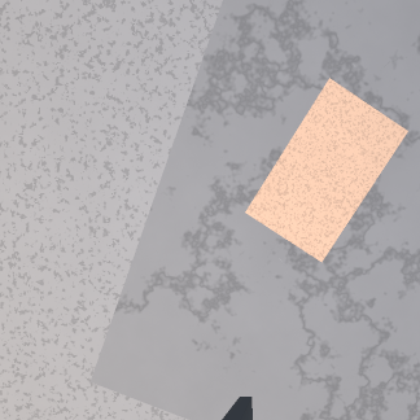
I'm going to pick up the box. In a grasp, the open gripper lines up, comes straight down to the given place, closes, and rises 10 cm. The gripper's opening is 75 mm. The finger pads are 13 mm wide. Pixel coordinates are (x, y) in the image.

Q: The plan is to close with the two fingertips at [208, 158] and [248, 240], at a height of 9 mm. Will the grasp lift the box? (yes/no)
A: no
